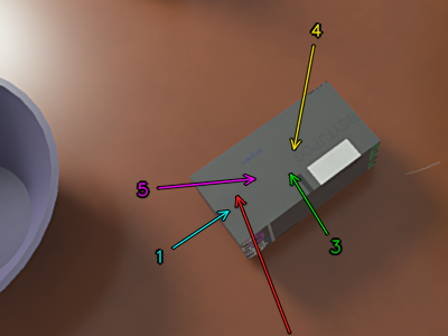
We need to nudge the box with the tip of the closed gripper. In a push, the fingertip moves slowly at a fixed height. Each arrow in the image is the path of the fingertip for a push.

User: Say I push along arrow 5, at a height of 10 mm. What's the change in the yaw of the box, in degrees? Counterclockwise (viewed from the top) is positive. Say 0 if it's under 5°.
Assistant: 18
